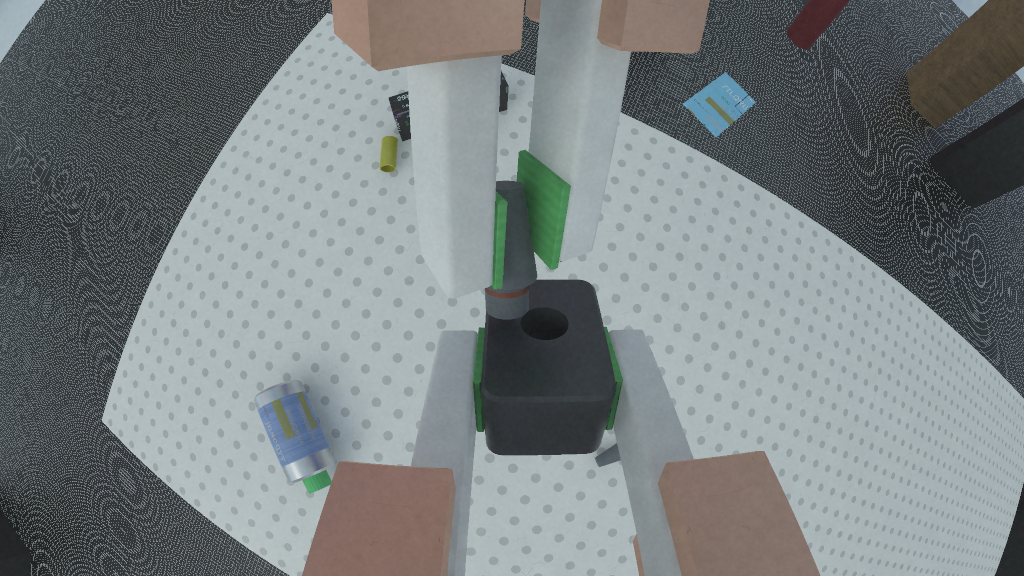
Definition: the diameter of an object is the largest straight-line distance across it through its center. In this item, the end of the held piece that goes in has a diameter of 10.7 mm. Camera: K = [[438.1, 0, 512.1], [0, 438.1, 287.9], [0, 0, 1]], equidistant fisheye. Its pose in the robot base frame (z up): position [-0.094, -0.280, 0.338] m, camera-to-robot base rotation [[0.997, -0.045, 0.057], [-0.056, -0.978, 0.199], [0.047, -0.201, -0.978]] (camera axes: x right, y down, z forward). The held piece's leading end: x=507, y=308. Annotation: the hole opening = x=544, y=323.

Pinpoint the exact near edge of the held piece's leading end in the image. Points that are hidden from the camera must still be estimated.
x=506, y=319
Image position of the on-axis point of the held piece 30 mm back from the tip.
x=504, y=189
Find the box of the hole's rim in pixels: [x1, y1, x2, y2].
[520, 307, 568, 339]
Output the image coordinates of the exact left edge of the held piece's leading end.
x=486, y=308
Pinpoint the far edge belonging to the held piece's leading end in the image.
x=508, y=299
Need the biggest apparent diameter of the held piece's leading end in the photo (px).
41 px
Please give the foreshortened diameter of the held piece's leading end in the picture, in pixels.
20 px
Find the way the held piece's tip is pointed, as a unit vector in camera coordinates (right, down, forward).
[0.02, 0.89, 0.46]
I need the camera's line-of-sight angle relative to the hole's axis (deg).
47.3°
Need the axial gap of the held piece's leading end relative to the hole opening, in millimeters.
4.3 mm
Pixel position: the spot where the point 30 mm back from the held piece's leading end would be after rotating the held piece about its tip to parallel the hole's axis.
x=506, y=198
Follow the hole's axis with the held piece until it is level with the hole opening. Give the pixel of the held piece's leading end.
x=507, y=321
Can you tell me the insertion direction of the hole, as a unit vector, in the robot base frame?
[0.00, -0.64, -0.76]
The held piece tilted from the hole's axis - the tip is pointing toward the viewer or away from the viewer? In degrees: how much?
toward, 11.2°
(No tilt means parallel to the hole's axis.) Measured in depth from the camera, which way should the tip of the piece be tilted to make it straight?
Away from the camera
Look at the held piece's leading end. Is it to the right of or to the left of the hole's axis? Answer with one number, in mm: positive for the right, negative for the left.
-9.4
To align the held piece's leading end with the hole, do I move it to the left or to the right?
right
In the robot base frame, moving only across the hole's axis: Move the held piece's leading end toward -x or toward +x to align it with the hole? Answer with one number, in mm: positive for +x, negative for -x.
9.3
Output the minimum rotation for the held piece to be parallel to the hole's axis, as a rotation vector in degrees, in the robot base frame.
[11, 0, 0]
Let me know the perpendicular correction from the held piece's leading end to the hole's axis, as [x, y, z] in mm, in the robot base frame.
[9.3, -1.0, 0.8]
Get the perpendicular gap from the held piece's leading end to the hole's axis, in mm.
9.4 mm
